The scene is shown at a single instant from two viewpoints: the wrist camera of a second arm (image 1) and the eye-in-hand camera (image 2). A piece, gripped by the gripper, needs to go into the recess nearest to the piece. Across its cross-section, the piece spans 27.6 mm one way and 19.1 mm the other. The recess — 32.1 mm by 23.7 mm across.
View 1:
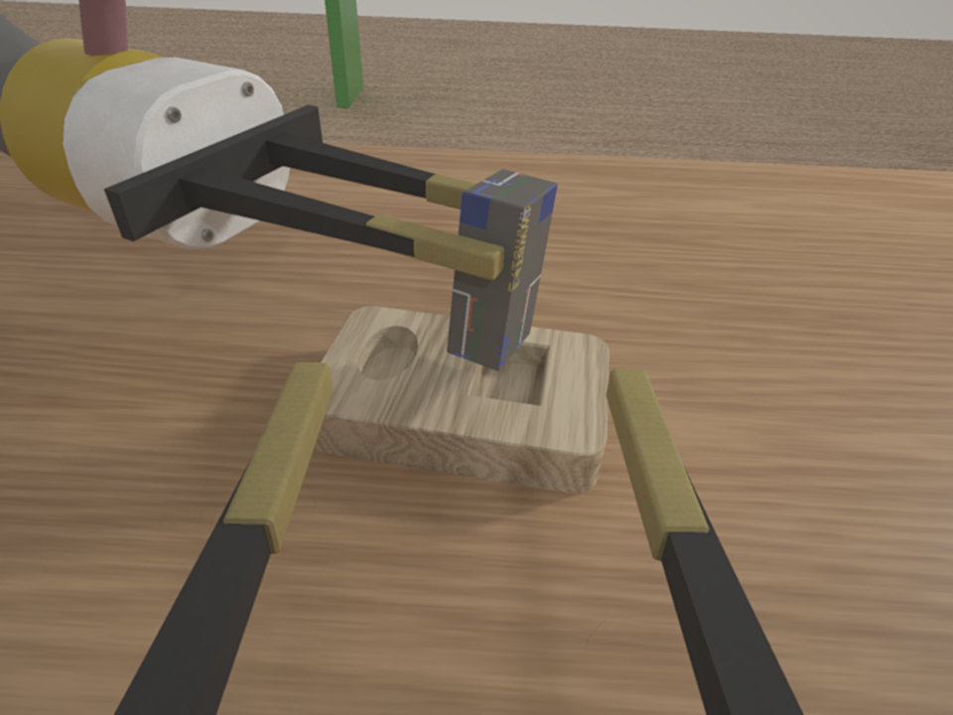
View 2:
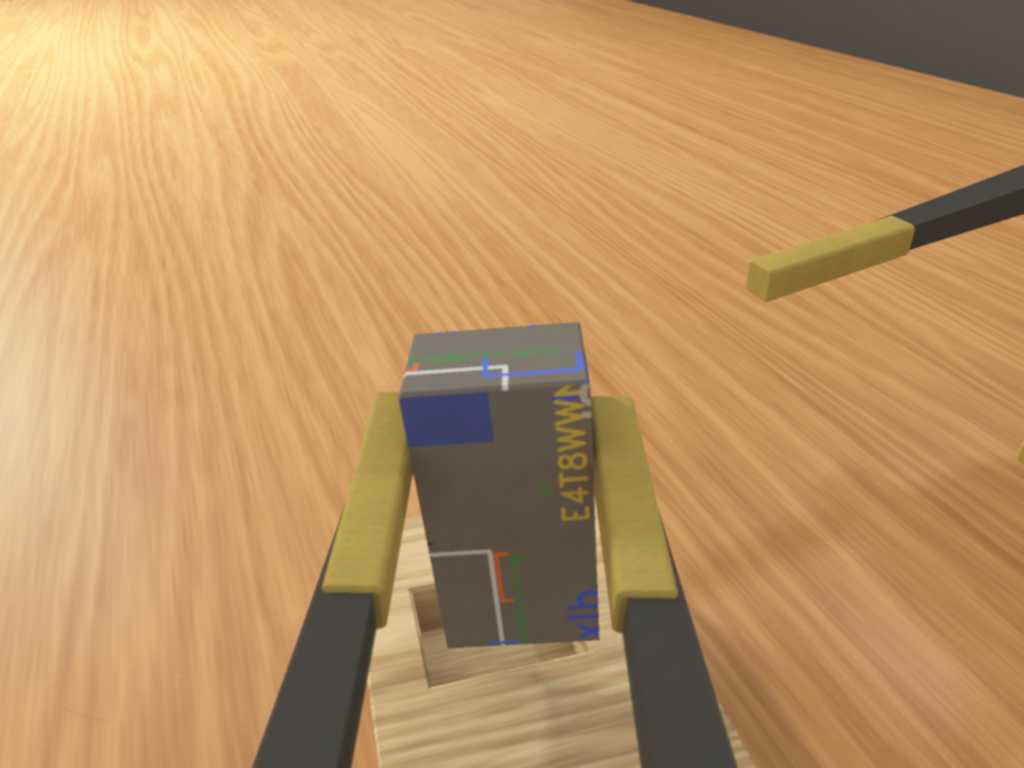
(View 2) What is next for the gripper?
Tilt the piece's top 6 degrees right, pivoting on its tip. Roll it 16 degrees counterclockwise, as seen from its top. Shift the piece 5 mm left and 7 mm away from the camera. Then slide it straight in.
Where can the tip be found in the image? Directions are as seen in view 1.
(489, 343)
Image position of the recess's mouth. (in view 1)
(510, 369)
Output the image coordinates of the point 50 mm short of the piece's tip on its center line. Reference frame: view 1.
(509, 203)
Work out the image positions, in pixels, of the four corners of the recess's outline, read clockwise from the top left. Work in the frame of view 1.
(486, 338), (547, 346), (539, 404), (470, 393)
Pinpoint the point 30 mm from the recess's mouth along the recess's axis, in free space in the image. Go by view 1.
(516, 299)
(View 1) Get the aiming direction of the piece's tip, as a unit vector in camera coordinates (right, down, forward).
[-0.11, 0.82, 0.56]
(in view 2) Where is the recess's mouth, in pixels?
(497, 618)
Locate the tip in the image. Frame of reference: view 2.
(523, 605)
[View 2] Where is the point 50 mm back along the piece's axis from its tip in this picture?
(498, 384)
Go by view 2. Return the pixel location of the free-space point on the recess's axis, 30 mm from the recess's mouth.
(499, 512)
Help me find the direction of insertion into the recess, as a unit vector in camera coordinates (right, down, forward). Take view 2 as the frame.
[-0.02, 0.83, 0.55]
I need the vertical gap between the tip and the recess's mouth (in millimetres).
12 mm
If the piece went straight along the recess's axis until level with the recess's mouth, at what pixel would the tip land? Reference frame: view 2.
(521, 646)
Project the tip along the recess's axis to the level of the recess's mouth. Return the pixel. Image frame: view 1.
(488, 370)
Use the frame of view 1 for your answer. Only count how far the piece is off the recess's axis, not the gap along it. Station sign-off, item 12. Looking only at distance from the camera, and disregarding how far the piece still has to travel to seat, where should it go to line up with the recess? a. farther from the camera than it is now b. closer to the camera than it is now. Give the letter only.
a
